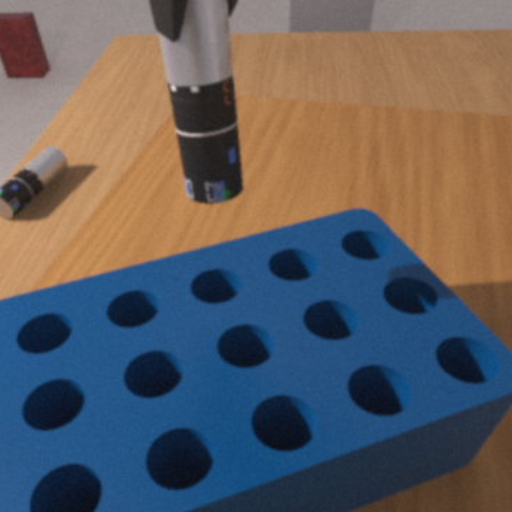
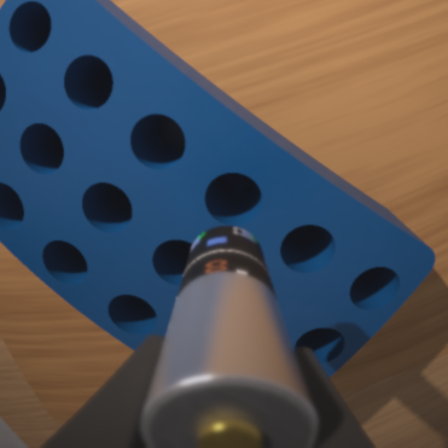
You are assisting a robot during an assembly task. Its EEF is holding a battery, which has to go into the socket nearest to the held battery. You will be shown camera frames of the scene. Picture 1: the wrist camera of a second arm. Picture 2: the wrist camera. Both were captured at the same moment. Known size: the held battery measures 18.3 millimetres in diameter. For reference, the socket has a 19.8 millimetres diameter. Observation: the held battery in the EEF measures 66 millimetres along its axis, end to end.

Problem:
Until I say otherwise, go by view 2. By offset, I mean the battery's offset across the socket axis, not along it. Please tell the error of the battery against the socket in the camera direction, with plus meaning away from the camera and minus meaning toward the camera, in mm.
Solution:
+3 mm
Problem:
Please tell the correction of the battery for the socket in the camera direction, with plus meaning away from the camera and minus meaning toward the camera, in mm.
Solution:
-3 mm
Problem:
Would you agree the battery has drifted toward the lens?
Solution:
No
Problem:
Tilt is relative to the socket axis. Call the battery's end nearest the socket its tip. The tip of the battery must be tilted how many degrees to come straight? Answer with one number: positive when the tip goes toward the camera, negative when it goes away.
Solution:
+7°
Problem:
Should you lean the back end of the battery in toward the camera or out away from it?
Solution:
away
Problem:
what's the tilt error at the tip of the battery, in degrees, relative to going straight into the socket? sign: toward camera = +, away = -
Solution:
-7°
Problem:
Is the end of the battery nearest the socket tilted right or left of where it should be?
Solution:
left
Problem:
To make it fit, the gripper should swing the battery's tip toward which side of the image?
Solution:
Right
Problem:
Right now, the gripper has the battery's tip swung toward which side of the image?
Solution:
Left
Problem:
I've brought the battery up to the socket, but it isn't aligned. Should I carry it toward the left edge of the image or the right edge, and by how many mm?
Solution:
The left edge, 1 mm
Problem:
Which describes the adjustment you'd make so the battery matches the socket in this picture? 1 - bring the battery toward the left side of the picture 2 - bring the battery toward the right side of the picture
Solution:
1
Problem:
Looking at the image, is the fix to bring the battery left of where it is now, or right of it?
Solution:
The fix is to bring it left.
